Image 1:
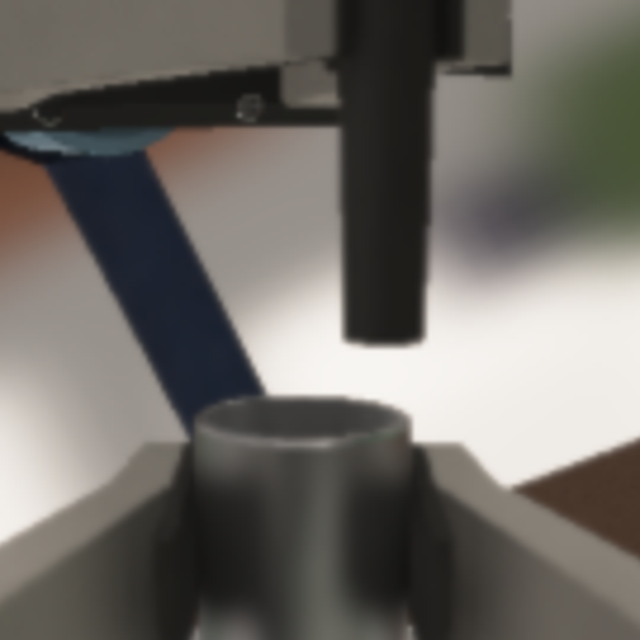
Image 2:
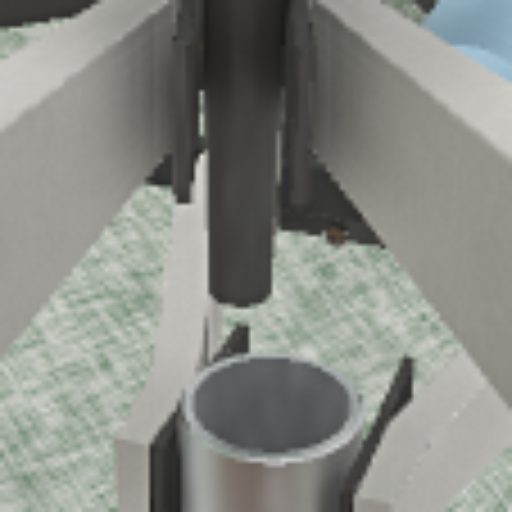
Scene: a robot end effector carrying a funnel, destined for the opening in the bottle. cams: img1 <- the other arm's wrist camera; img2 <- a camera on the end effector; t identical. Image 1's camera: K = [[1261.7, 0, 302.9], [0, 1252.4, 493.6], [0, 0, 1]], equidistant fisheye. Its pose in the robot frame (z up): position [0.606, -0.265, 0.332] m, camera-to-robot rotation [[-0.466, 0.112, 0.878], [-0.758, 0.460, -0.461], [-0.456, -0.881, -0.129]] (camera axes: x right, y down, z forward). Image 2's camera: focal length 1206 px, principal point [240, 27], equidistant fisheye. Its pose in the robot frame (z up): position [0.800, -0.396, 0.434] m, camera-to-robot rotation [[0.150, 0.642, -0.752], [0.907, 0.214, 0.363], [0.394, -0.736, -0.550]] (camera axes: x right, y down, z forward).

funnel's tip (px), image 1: [383, 341]
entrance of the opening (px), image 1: [303, 415]
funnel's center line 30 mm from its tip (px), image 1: [386, 30]
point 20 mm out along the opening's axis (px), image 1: [303, 226]
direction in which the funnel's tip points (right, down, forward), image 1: [0.00, 0.96, 0.28]
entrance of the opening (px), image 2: [272, 402]
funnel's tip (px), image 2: [240, 290]
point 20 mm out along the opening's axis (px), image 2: [276, 265]
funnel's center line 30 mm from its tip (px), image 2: [243, 73]
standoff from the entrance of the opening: 9.5 mm
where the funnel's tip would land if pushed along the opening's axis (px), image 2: [239, 351]
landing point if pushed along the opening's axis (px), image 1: [382, 436]
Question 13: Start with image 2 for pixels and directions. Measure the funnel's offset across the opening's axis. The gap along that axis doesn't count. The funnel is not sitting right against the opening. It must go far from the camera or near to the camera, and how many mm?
Near to the camera, by 11.1 mm.
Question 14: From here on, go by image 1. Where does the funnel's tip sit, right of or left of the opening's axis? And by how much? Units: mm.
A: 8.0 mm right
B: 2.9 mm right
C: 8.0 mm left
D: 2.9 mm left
A
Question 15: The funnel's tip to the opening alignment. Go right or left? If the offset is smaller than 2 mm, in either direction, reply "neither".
left
